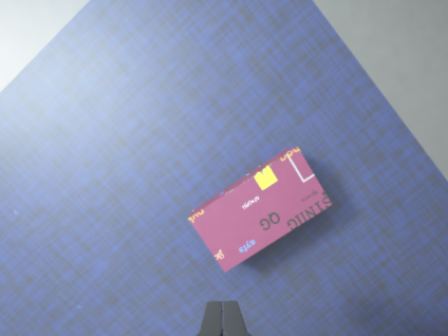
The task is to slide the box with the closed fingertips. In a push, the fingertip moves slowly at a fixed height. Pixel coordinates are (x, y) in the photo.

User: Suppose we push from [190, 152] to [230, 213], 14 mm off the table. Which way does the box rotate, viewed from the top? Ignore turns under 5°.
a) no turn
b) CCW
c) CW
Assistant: b
